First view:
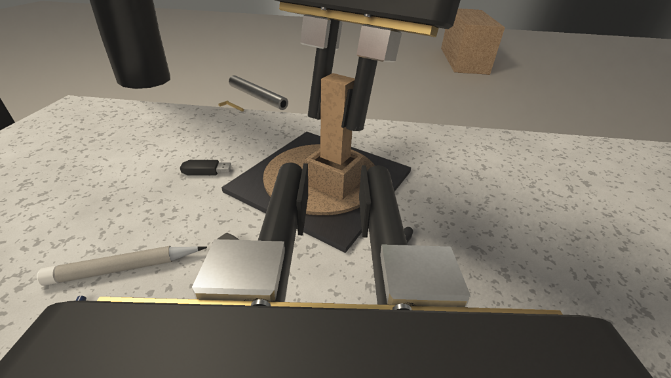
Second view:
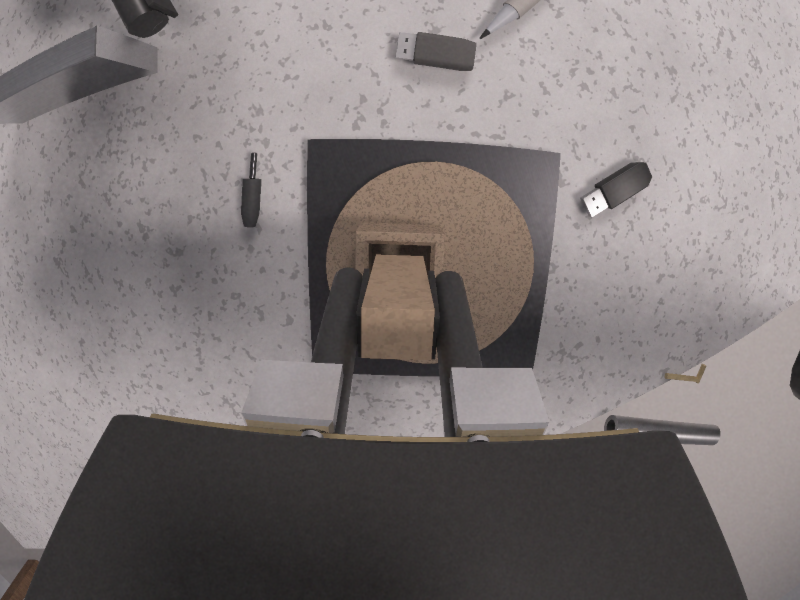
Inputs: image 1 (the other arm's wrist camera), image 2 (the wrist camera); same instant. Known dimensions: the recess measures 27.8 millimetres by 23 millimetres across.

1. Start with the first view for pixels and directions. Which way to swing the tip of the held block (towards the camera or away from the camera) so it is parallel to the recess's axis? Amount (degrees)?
0°

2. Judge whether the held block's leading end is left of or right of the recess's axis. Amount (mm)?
0 mm

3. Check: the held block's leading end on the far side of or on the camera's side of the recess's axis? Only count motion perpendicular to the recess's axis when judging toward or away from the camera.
far side

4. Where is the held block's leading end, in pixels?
(335, 156)

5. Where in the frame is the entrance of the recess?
(334, 157)

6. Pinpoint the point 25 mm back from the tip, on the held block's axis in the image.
(336, 131)

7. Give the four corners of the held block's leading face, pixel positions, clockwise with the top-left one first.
(320, 157), (330, 149), (350, 156), (340, 164)

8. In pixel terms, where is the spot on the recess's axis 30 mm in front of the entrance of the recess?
(336, 126)

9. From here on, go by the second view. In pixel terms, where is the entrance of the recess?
(399, 270)

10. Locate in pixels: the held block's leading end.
(399, 272)

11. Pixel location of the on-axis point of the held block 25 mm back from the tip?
(398, 289)

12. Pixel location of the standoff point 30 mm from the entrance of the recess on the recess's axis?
(398, 291)

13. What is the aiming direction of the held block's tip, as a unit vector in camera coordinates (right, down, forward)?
[0.01, -0.33, 0.95]

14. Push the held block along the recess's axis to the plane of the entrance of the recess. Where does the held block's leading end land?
(399, 272)

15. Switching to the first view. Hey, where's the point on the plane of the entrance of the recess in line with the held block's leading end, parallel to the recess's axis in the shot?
(335, 157)
